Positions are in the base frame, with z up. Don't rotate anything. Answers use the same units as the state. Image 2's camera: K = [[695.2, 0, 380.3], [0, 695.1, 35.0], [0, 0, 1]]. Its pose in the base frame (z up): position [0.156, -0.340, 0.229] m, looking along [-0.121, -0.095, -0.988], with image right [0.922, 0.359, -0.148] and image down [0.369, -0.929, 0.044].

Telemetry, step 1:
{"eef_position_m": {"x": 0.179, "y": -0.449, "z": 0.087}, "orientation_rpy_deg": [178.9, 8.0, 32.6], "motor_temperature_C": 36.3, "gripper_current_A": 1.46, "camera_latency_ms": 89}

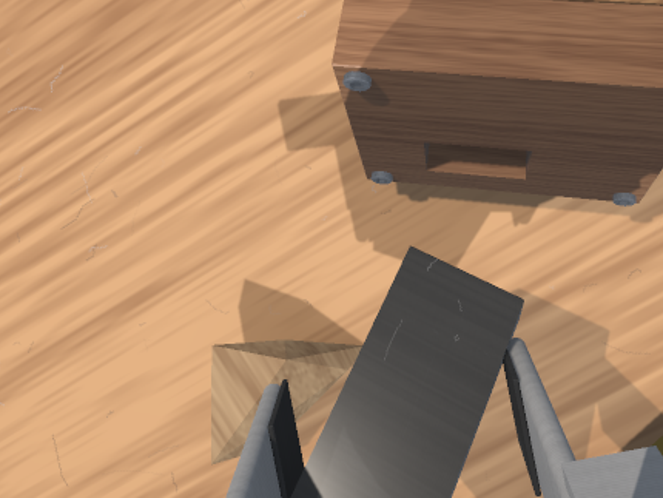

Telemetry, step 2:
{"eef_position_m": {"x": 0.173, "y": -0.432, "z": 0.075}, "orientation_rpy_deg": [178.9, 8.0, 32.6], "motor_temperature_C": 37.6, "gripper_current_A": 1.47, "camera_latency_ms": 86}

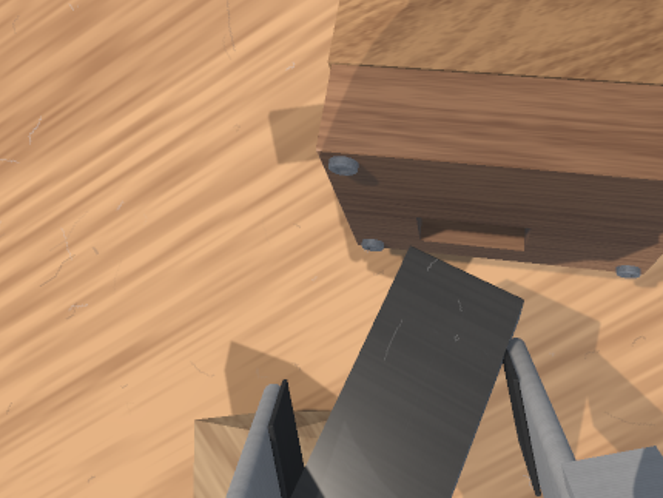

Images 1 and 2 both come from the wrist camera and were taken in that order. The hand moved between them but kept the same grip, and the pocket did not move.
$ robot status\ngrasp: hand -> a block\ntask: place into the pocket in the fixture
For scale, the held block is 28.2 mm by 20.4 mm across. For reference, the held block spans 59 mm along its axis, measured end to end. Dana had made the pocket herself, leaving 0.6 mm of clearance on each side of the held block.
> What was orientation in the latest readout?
[178.9, 8.0, 32.6]
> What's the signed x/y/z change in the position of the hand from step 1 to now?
{"x": -0.006, "y": 0.017, "z": -0.012}
